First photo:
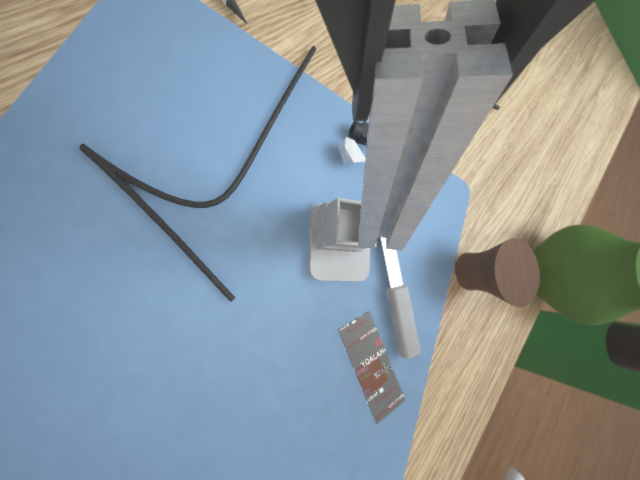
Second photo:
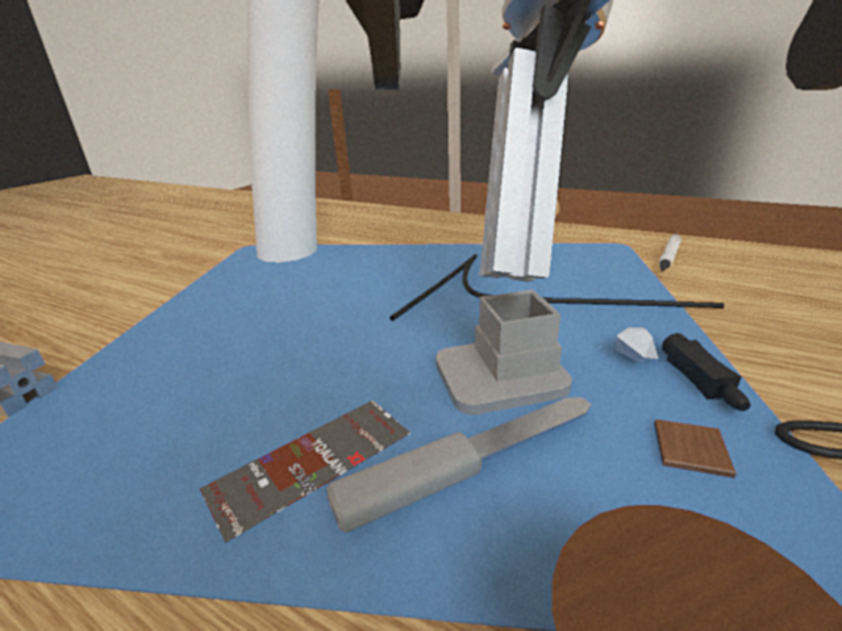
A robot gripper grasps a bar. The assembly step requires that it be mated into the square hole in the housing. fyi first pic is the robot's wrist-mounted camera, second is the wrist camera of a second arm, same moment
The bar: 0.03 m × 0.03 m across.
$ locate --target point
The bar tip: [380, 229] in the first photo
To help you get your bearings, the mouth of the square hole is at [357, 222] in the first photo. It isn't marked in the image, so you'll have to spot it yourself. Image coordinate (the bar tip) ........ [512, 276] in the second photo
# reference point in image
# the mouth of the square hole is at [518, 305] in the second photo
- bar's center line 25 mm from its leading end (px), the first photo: [385, 212]
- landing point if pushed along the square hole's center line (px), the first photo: [364, 233]
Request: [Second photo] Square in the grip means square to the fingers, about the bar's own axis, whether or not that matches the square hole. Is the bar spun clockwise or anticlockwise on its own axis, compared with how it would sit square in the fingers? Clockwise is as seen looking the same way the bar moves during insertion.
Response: clockwise
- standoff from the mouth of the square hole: 22.3 mm
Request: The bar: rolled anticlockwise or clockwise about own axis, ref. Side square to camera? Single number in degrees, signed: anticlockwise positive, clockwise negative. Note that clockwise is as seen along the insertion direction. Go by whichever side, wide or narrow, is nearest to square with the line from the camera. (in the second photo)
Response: 18
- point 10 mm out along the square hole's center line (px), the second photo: [519, 290]
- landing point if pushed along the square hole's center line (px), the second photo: [510, 311]
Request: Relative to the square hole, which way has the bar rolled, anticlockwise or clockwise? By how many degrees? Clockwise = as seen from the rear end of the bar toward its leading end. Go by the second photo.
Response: 7° clockwise
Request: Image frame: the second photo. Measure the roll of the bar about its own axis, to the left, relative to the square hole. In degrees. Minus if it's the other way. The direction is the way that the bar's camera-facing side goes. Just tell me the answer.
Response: 7
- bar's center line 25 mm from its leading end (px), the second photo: [516, 232]
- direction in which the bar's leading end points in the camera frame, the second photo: [-0.10, 0.99, -0.03]
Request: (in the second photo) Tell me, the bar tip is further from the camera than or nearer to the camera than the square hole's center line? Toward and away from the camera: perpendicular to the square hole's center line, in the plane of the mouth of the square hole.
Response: nearer
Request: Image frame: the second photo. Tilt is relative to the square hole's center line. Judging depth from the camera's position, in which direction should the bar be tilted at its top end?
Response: Toward the camera's position
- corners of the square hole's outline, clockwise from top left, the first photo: [340, 201], [374, 206], [373, 243], [339, 240]
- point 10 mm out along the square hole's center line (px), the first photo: [364, 220]
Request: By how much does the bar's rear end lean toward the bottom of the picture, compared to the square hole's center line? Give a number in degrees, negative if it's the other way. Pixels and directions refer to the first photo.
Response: -23
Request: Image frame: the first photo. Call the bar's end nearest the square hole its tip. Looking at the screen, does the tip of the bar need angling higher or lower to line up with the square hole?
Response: Higher
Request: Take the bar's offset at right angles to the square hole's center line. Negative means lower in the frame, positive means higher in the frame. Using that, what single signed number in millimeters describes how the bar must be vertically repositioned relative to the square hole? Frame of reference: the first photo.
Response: +9.4 mm
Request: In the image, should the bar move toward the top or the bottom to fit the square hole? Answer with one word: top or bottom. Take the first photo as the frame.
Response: top
